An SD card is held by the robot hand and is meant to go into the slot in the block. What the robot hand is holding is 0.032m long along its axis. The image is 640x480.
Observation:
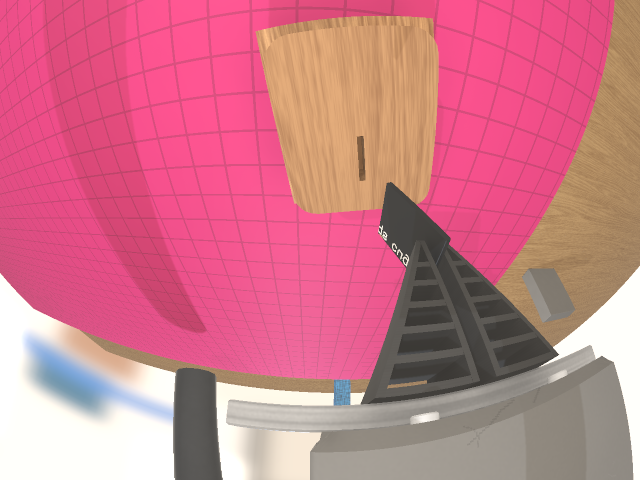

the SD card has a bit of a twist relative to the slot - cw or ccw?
cw
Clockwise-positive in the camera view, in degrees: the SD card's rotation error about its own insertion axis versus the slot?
7°
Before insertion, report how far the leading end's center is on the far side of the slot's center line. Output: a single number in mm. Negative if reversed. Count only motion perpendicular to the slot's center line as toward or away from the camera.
+3.4
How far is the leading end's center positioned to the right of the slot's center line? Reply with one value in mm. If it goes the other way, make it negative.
+4.1
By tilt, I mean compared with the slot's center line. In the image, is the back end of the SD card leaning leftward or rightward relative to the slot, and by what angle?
Rightward, 22°
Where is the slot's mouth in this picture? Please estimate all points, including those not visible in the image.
(361, 159)
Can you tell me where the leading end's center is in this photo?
(384, 208)
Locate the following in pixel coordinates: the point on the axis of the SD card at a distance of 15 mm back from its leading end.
(406, 233)
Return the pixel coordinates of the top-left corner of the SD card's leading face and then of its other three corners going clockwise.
(386, 182), (391, 181), (382, 231), (377, 232)
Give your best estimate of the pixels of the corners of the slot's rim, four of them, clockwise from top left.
(356, 136), (363, 135), (365, 180), (359, 181)
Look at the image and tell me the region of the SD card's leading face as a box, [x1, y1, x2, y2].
[377, 181, 391, 232]
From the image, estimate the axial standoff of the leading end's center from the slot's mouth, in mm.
38.2
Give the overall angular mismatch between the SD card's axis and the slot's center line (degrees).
23
